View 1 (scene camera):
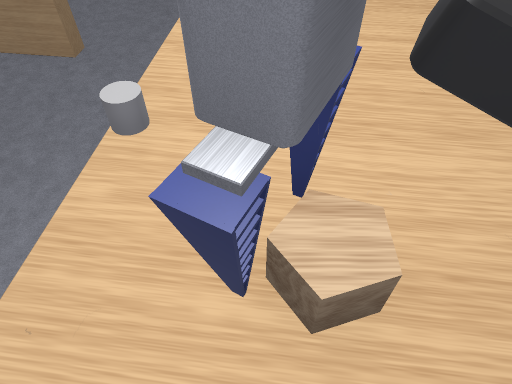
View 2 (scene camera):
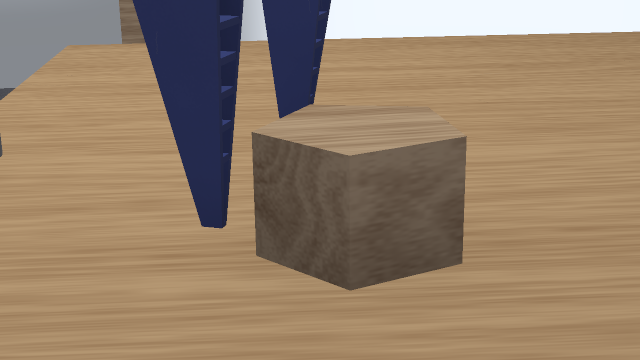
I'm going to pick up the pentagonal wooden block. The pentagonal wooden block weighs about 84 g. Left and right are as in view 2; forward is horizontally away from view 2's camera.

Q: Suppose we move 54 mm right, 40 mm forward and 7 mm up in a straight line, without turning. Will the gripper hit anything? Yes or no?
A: Yes
